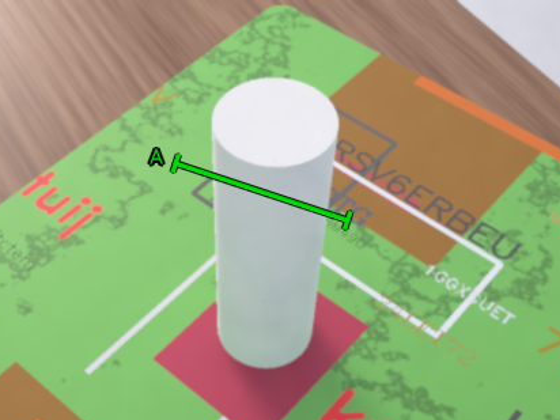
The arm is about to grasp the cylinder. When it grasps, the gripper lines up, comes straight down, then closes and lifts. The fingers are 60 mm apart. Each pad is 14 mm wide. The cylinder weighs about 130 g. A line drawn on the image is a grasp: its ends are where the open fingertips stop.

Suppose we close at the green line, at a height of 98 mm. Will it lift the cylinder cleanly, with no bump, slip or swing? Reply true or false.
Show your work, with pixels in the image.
Open fingertips: [175, 163] and [347, 220]
Way in: clear.
The fingers overlap it by 20 mm from their tips.
Width at the pads: 37 mm
Once gripped, the pads press on it about 10° from head-on.
Weight: about 130 g
Center of mass: [269, 239], 12 mm horizontally from the middle of where it's gripped
The pads can hold that.
Answer: true
